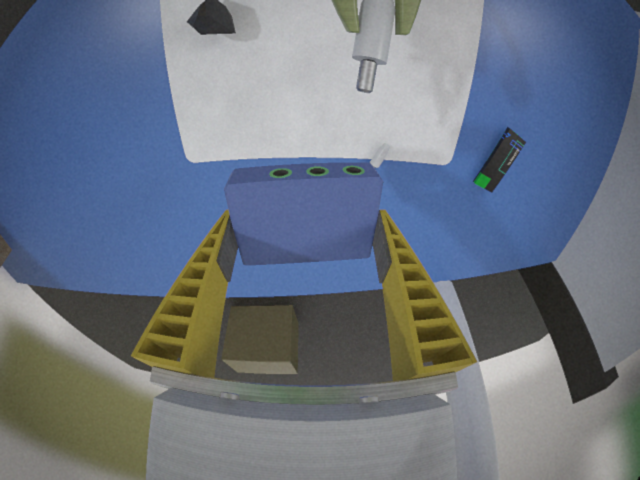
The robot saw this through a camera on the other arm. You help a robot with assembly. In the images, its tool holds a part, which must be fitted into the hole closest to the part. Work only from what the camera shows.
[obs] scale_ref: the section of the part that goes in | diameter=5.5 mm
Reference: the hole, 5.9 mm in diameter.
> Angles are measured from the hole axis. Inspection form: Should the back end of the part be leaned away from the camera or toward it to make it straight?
The back end should be leaned 11° toward the camera.

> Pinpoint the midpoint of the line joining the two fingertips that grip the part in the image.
(378, 33)

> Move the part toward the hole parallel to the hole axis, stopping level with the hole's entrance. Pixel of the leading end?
(357, 174)

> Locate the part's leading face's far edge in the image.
(363, 92)

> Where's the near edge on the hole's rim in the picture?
(353, 173)

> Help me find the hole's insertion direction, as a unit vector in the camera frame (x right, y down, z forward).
[0.00, 0.77, 0.64]

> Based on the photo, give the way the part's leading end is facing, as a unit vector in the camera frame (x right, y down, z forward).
[-0.14, 0.86, 0.49]

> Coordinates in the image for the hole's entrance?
(353, 170)

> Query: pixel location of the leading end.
(363, 92)

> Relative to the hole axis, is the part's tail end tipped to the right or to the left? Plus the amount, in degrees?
7° right

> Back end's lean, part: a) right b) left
a

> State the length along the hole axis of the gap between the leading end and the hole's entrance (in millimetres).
30
